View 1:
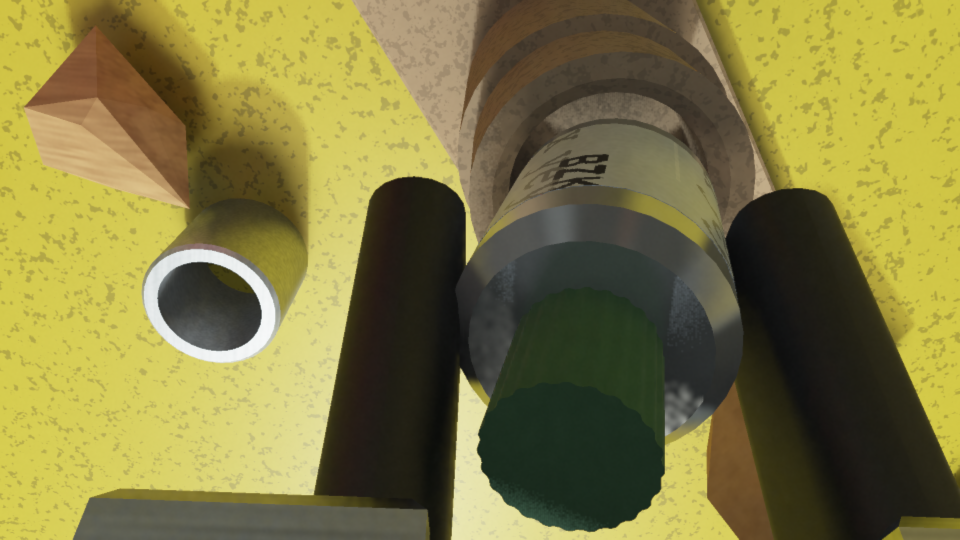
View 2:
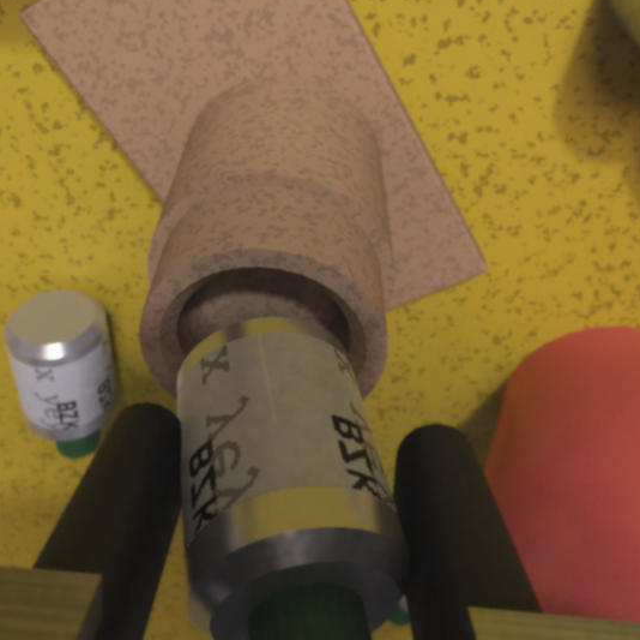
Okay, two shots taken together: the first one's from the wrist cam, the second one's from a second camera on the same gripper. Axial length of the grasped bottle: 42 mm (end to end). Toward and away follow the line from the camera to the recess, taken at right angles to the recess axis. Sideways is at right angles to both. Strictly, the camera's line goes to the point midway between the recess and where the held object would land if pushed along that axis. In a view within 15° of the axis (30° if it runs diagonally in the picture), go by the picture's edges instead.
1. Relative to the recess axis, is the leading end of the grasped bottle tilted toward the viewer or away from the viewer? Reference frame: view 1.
Away
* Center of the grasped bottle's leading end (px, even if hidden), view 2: [262, 369]
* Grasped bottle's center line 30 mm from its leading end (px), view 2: [304, 609]
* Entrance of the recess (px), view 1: [610, 197]
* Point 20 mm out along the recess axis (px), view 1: [642, 277]
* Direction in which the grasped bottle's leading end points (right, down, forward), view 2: [-0.13, -0.57, 0.81]
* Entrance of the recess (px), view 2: [262, 348]
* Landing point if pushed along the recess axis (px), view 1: [607, 199]
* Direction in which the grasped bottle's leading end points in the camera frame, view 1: [0.24, -0.41, 0.88]
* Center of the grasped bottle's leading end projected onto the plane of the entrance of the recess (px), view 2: [264, 347]
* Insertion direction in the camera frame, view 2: [0.08, -0.55, 0.83]
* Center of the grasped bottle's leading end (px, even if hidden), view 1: [612, 211]
